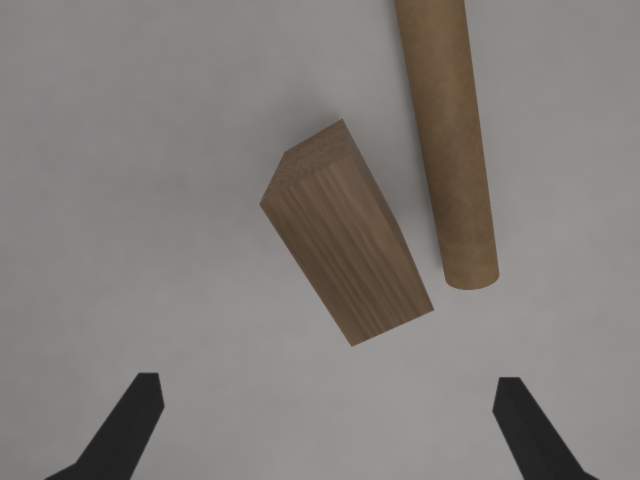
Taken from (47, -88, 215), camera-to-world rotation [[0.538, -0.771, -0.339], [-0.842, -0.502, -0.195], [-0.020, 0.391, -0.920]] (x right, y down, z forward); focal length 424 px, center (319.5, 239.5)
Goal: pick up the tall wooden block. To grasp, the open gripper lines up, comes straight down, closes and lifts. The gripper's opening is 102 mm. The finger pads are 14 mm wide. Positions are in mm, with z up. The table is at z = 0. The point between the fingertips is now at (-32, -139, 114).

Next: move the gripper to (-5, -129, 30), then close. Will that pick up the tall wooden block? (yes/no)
yes
